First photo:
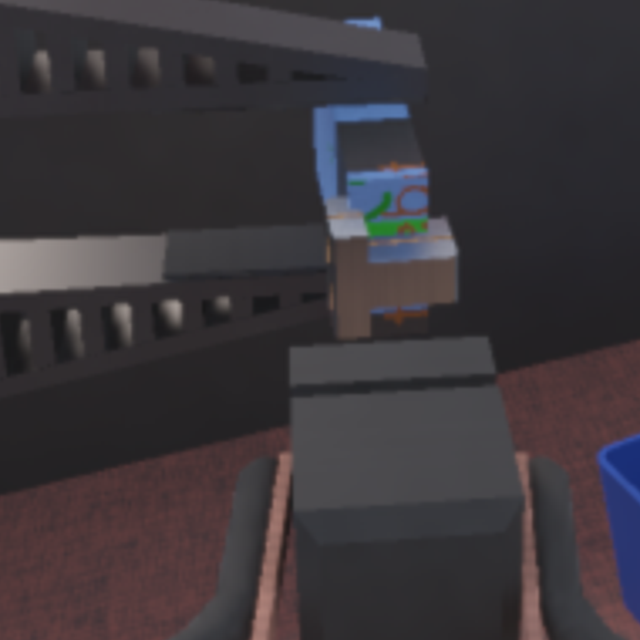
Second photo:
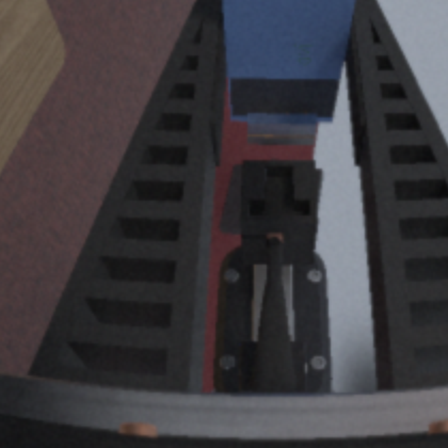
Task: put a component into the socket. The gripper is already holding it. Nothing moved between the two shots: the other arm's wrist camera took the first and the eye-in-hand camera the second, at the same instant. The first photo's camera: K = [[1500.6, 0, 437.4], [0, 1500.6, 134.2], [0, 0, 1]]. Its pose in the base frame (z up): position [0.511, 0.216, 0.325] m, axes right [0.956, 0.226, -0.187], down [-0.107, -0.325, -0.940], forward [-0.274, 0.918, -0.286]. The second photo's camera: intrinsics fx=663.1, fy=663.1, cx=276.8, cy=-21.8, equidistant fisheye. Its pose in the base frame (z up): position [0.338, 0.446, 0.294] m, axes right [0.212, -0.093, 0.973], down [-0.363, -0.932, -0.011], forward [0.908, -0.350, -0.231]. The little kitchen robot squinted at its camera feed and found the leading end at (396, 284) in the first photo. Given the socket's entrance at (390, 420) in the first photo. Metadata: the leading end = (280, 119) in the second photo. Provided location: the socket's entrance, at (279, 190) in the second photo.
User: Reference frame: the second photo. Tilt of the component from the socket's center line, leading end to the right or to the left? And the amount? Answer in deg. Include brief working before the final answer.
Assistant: Leading end at (280, 119)
30 mm back along its center line: (286, 28)
If it were straight, that would be at (283, 21)
The difference has a component of 2.8 px to the right
At about 5.28 px/mm, that's 2.8 / 5.28 = 0.5 mm
Its tail end leans asin(0.5 / 30) = 1° that way, so its leading end points to the left
Answer: Left, 1°
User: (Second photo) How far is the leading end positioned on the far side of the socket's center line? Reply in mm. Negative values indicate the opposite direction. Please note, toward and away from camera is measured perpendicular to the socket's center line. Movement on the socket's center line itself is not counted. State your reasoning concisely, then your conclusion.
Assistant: The second photo: leading end at (280, 119), socket at (279, 190)
The first photo: leading end at (396, 284), socket at (390, 420)
Let g be the gap along the axis, d the offset away from the second photo's camera, and s the offset to the right in the second photo
s ≈ -0.1 mm
In the second photo it looks 15.8 mm out along the axis: 0.53 g + 0.85 d = 15.8
In the first photo it looks 2.5 mm across the axis (right is positive): 1.0 d + 0.06 s = 2.5
Solving: g = 25.8 mm, d = 2.5 mm
Answer: 2.5
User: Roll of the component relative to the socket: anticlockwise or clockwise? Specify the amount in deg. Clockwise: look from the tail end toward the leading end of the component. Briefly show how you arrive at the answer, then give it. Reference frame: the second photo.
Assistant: Across its leading end, its midline runs from (250, 118) to (311, 119)
Matched to the socket, that would run from (250, 118) to (311, 119)
So it's rolled about 0°
Answer: 0°
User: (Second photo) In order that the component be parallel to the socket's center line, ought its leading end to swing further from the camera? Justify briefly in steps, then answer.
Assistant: Leading end at (280, 119)
30 mm back along its center line: (286, 28)
If it were straight, that would be at (283, 21)
The difference has a component of 6.7 px nearer to the camera
At about 3.63 px/mm, that's 6.7 / 3.63 = 1.8 mm
Its tail end leans asin(1.8 / 30) = 3° that way, so its leading end points further from the camera
Answer: No
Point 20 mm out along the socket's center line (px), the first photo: (377, 311)
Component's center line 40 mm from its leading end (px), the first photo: (356, 129)
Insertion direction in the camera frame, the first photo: [0.10, 0.43, -0.90]
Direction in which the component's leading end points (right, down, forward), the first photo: [0.16, 0.44, -0.88]
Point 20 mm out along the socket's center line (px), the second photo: (280, 143)
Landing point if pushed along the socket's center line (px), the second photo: (279, 181)
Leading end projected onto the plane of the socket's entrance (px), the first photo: (415, 419)
